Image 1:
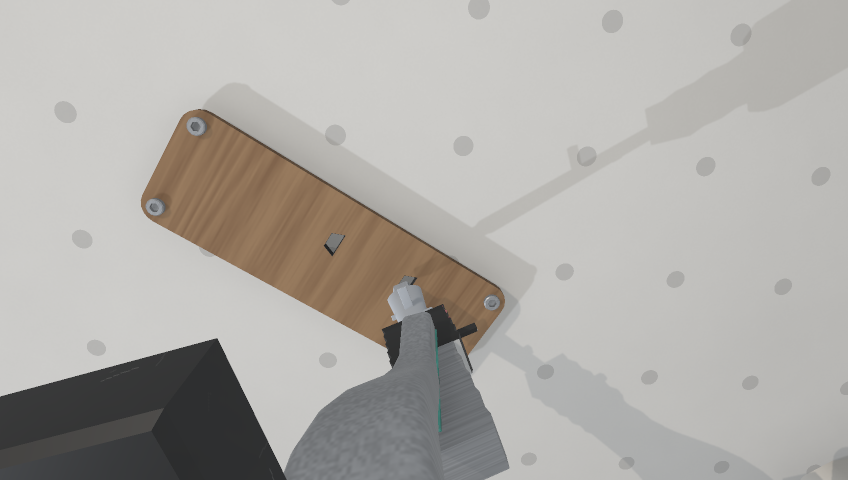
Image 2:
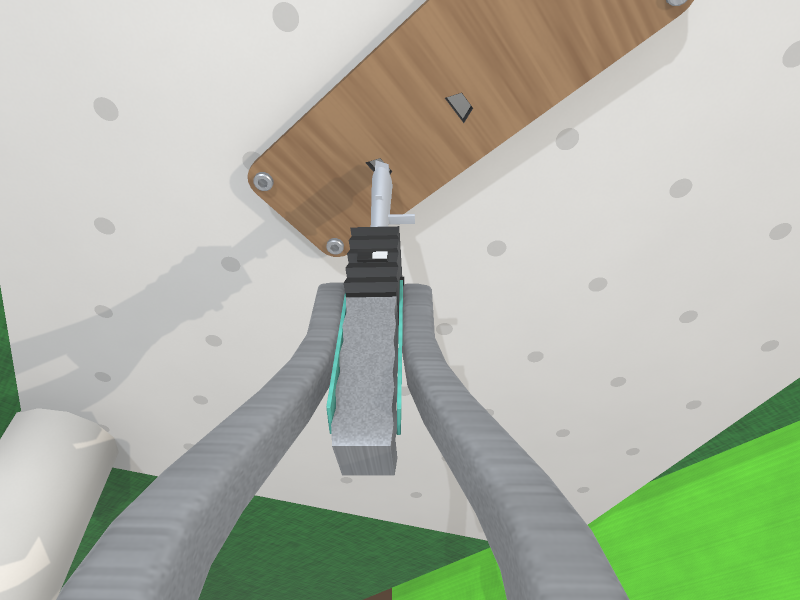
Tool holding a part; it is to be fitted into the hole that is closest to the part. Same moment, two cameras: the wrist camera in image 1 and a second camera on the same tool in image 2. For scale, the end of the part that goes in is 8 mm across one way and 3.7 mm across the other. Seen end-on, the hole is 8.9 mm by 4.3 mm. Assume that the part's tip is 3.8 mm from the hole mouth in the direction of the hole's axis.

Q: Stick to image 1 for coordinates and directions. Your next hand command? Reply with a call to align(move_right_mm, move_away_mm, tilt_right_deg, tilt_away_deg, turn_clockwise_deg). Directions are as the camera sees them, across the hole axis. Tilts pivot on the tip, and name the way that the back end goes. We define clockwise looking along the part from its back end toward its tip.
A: align(1.4, 0.5, -8, 2, -37)
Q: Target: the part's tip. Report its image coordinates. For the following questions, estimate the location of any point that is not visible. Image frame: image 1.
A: (401, 287)
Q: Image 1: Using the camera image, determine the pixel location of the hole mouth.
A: (405, 284)
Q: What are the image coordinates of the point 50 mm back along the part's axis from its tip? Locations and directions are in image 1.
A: (429, 358)
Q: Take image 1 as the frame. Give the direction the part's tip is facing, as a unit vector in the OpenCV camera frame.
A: [-0.18, -0.27, 0.94]
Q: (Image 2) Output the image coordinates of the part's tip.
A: (383, 171)
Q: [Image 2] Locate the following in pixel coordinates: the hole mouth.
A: (380, 169)
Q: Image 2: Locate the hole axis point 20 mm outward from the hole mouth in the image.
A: (377, 202)
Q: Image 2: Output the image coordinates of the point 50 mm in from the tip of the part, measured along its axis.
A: (375, 299)
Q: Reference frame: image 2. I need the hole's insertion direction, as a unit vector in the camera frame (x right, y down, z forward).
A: [0.01, -0.65, 0.76]
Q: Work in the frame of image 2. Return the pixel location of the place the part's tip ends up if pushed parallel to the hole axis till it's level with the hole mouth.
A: (383, 165)
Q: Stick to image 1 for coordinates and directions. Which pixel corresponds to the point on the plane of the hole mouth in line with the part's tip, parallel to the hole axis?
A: (401, 283)
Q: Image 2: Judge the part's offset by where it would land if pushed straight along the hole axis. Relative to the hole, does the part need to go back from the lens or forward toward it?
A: Back from the lens, 1 mm.
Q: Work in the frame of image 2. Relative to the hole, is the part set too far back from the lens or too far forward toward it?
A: Too far forward toward the lens, 1 mm.
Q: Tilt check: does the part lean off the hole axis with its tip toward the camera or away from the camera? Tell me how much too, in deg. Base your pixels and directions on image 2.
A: toward, 8°
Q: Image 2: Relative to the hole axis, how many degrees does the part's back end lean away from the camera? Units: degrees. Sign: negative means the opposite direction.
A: 8
